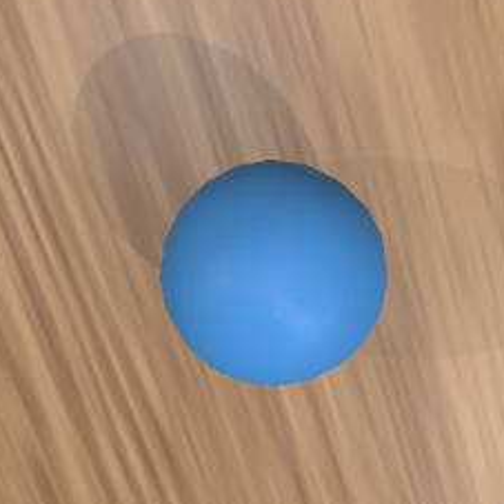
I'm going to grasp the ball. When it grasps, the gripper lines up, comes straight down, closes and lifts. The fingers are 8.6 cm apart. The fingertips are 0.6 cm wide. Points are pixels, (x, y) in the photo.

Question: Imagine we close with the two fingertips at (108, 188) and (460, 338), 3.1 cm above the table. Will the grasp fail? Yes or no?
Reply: No
